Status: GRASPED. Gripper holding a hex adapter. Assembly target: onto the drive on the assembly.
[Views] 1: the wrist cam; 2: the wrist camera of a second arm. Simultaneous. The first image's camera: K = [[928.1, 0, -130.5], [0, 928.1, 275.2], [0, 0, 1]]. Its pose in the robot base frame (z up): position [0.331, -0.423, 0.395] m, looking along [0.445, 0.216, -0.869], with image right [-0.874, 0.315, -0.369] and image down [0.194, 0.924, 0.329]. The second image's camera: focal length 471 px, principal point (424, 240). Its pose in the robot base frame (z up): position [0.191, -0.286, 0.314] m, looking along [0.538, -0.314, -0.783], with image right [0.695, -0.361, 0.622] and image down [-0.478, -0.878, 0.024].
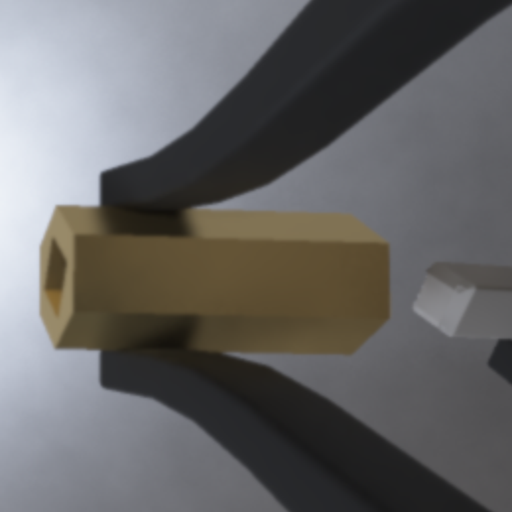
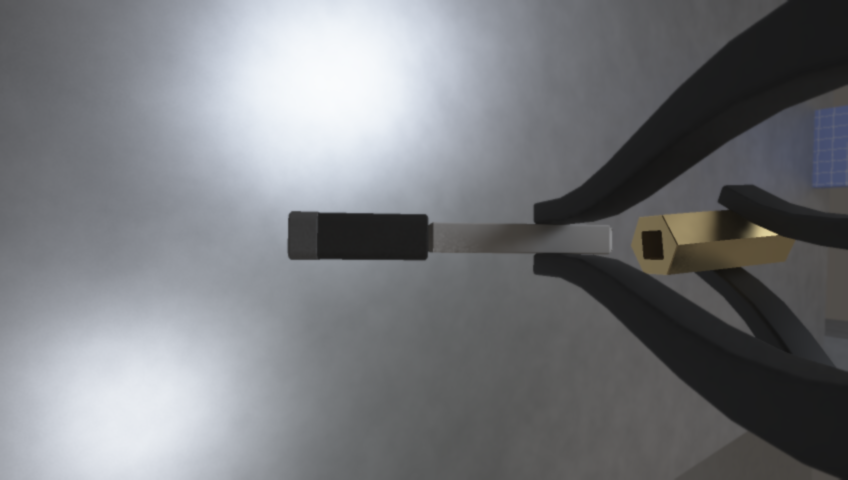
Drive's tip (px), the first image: (434, 297)
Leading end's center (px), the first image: (352, 284)
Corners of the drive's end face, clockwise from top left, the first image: (427, 266), (461, 288), (441, 330), (408, 307)
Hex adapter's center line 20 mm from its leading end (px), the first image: (231, 281)
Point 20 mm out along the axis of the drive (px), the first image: (329, 292)
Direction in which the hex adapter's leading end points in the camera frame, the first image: [1.00, 0.02, 0.07]
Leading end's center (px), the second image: (652, 245)
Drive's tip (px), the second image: (607, 240)
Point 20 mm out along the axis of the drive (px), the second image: (663, 240)
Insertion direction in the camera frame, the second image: [-0.99, -0.01, -0.11]
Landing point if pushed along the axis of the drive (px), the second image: (606, 244)
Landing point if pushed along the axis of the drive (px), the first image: (436, 288)

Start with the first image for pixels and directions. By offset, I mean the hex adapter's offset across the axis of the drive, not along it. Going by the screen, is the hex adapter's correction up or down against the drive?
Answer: The correction is down on the screen.

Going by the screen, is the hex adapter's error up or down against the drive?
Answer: The error is up on the screen.

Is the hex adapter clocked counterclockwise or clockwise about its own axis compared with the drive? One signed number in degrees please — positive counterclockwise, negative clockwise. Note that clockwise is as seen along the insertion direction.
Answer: 0

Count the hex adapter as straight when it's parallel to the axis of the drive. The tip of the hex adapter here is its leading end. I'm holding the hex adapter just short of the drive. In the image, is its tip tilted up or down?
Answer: Up

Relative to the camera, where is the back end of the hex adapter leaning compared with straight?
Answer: Away from the camera

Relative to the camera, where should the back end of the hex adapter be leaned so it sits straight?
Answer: Toward the camera
